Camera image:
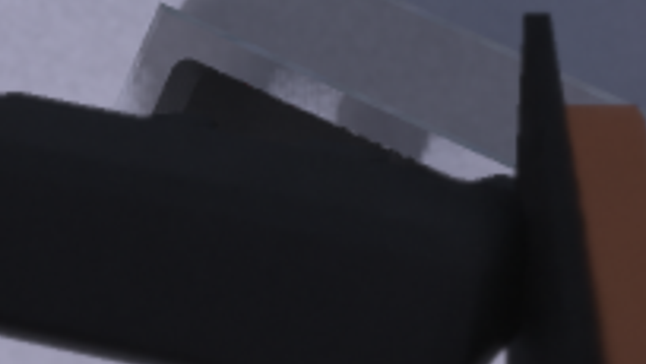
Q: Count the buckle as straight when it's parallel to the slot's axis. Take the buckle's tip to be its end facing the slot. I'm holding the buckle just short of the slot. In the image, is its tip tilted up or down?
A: Up
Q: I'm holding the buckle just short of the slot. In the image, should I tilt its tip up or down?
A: Down
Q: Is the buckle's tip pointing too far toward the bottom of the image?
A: No
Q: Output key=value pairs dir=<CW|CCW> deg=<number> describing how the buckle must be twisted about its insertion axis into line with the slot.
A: dir=CW deg=14
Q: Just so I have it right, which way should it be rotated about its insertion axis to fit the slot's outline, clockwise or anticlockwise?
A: Clockwise
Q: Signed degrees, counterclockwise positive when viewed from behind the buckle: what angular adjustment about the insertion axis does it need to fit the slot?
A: -14
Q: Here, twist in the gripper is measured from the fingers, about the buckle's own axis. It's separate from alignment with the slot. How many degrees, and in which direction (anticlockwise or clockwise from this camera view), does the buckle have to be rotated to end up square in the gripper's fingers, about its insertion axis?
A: 10°, anticlockwise
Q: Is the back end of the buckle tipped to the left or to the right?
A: left
